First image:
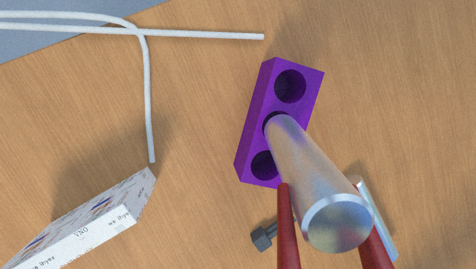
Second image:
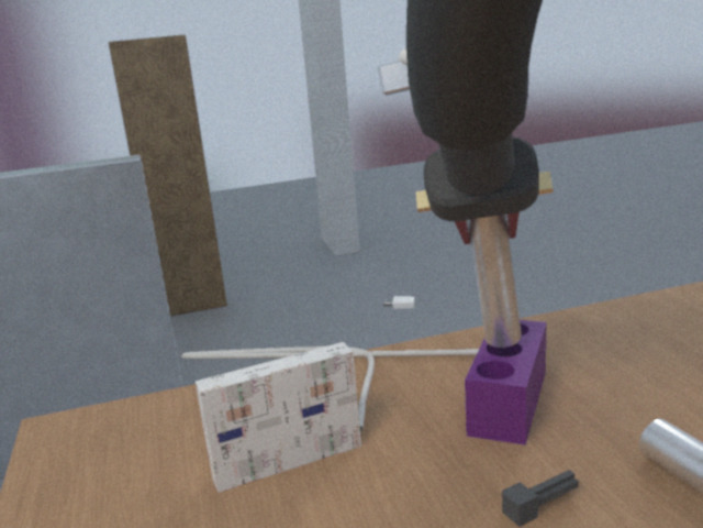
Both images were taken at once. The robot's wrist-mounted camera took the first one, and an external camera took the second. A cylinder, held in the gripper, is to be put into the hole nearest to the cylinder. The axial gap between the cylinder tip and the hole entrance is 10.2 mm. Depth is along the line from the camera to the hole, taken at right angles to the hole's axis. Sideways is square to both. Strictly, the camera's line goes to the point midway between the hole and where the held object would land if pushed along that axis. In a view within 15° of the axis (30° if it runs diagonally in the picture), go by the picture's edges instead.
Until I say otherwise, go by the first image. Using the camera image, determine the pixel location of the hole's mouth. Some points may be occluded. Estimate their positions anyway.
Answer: (278, 127)
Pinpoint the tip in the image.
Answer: (280, 130)
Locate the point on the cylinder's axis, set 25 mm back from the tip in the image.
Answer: (286, 140)
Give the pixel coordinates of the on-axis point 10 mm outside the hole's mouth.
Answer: (281, 129)
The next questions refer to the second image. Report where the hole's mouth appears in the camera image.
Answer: (504, 348)
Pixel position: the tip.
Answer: (503, 338)
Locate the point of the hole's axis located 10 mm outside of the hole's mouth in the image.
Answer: (504, 338)
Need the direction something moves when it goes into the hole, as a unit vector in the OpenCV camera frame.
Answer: [0.08, 0.93, 0.35]
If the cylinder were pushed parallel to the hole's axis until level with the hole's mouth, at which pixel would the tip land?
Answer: (503, 349)
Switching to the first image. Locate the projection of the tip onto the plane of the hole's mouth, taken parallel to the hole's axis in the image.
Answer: (277, 128)
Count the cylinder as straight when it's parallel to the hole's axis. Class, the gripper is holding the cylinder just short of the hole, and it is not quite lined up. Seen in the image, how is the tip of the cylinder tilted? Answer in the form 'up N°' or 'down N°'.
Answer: up 11°
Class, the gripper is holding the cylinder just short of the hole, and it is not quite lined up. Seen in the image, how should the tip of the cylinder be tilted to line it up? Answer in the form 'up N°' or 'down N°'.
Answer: down 11°
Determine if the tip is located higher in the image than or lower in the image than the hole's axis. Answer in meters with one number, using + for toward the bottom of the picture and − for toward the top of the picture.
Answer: 0.0012
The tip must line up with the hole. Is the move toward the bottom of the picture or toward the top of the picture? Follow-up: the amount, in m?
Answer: 0.0012 m up
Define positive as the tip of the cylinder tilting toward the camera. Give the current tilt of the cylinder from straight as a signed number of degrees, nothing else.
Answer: -2
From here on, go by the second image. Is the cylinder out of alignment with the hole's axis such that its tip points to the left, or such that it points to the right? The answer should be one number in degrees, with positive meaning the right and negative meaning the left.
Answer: 6
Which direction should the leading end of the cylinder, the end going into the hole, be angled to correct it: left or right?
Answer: left
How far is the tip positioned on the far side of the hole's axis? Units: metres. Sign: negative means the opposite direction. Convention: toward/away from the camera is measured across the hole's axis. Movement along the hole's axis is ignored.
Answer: -0.0010
